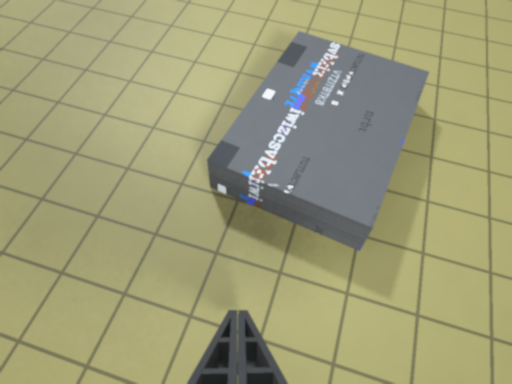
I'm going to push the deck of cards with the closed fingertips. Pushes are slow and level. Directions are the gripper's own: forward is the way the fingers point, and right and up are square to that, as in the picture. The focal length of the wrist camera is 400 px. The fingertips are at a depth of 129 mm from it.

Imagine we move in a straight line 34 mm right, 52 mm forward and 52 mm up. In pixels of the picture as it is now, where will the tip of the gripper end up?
(317, 146)

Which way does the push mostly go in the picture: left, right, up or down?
up

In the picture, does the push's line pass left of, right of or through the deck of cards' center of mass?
Through it

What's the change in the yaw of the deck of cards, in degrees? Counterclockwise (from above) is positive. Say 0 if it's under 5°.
0

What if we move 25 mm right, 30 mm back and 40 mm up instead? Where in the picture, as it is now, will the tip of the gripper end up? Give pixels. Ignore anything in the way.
(343, 224)
